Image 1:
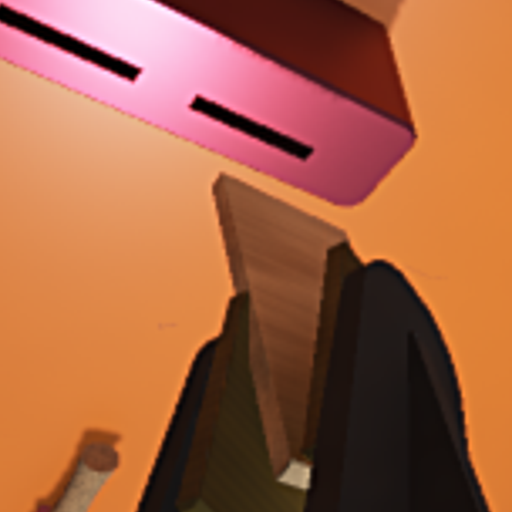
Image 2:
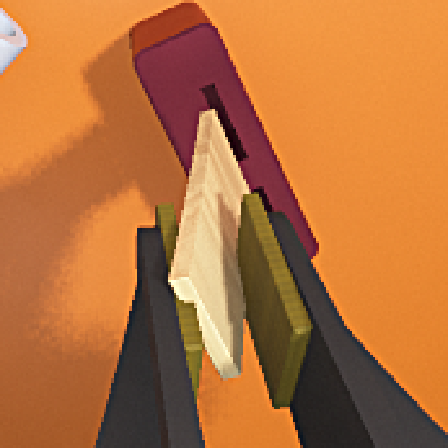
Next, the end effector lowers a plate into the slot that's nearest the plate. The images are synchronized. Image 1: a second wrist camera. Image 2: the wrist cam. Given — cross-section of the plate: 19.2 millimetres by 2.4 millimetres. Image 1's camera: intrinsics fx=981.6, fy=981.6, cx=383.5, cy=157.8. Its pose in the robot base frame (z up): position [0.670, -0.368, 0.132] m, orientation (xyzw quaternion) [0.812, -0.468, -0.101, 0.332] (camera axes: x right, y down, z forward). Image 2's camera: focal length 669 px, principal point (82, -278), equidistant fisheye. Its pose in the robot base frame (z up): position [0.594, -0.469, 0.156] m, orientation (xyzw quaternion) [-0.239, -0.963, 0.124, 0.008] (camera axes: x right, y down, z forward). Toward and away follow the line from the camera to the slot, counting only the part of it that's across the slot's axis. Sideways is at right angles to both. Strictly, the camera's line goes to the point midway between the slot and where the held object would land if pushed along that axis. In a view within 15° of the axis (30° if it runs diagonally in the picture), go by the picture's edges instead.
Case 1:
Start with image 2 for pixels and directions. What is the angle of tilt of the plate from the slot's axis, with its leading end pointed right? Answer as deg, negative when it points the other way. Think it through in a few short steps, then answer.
Leading end at (225, 152)
30 mm back along its center line: (216, 246)
If it were straight, that would be at (258, 228)
The difference has a component of 46.2 px left
At about 7.24 px/mm, that's 46.2 / 7.24 = 6.4 mm
Its tail end leans asin(6.4 / 30) = 12° that way, so its leading end points right
So: 12

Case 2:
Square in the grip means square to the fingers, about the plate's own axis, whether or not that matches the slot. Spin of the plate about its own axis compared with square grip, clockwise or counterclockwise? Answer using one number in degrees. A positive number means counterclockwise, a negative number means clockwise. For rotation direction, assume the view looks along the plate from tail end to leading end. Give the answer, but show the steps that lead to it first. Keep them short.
Across its leading end, its midline runs from (219, 154) to (232, 150)
Square in the fingers, that would run from (219, 152) to (232, 152)
So it's rolled about 21° counterclockwise
So: 21

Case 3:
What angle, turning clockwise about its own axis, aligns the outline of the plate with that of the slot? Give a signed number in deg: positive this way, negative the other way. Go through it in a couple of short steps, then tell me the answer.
Across its leading end, its midline runs from (219, 154) to (232, 150)
Matched to the slot, that would run from (219, 155) to (232, 150)
So it's rolled about 2° clockwise
So: -2

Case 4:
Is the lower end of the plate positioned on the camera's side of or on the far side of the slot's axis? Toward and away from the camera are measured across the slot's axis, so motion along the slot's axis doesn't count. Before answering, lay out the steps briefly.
Image 2: leading end at (225, 152), slot at (224, 124)
Image 1: leading end at (280, 208), slot at (253, 128)
Let g be the gap along the axis, d the offset away from image 2's camera, and s the offset to the right in image 2
s ≈ -2.1 mm
In image 2 it looks 5.1 mm out along the axis: 0.38 g + 0.92 d + 0.02 s = 5.1
In image 1 it looks 10.4 mm out along the axis: 0.61 g - 0.46 d + 0.64 s = 10.4
Solving: g = 17.9 mm, d = -1.8 mm
So: camera's side
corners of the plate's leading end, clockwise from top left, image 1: (221, 170), (345, 230), (335, 243), (211, 185)
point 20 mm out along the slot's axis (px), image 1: (260, 225)
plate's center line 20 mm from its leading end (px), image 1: (310, 301)
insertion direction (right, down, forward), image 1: [-0.15, -0.63, 0.76]
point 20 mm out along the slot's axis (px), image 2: (242, 160)
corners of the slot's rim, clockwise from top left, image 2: (200, 88), (212, 83), (248, 157), (236, 163)
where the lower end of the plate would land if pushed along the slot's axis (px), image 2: (212, 121)
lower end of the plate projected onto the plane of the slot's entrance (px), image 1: (271, 123)
